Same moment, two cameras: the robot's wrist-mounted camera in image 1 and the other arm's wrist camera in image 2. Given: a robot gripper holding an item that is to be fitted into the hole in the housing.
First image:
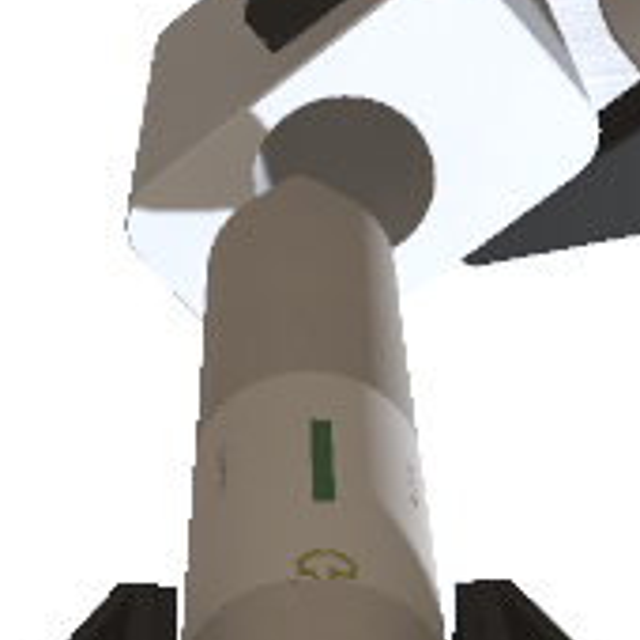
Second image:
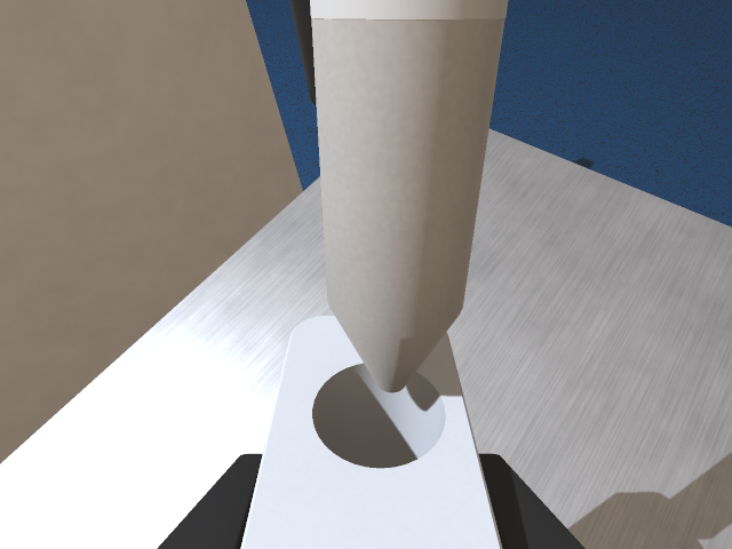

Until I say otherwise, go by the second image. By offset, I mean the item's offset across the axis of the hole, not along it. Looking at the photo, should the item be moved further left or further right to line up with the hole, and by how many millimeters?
Further left, 2 mm
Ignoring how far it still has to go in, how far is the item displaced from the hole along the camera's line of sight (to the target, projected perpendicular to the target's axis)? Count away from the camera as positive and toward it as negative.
+5 mm
